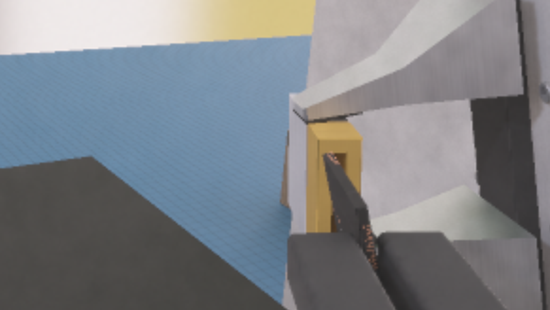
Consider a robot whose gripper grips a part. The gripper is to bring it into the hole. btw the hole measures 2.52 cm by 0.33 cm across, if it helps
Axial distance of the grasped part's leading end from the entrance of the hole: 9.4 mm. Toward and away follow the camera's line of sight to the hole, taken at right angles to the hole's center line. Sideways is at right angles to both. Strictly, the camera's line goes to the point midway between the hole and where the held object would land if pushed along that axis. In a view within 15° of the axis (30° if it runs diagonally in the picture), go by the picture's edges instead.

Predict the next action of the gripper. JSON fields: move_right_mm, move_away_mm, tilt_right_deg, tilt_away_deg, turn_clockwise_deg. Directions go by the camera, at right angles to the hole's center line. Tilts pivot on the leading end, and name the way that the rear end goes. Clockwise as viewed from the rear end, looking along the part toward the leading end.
{"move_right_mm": 0.2, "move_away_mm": 4.4, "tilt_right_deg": 0, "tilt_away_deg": 0, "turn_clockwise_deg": 12}
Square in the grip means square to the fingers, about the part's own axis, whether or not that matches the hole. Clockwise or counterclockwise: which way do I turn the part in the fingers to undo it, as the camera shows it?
clockwise
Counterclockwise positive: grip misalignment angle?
+12°
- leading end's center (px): (337, 205)
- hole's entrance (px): (338, 205)
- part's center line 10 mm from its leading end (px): (346, 222)
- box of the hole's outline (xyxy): [330, 152, 347, 257]
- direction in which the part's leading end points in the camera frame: [0.03, -0.21, 0.98]
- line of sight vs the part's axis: 23°
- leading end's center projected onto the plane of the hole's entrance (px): (328, 190)
